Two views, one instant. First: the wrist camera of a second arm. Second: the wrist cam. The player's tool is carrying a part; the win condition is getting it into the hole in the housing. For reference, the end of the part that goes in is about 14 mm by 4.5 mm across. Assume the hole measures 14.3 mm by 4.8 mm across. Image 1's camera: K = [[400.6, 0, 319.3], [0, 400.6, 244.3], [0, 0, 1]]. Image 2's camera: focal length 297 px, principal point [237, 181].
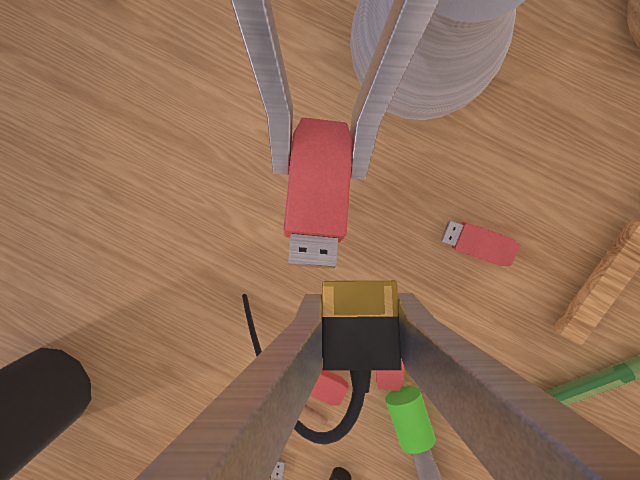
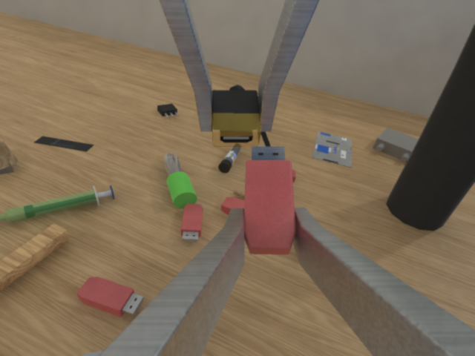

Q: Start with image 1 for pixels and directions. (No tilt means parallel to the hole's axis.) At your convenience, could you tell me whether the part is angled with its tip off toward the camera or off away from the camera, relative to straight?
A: Away
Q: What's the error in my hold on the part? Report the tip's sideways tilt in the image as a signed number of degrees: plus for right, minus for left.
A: -5°
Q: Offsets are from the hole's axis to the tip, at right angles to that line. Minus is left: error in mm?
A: -14 mm
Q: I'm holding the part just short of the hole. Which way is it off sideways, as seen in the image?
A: Left.
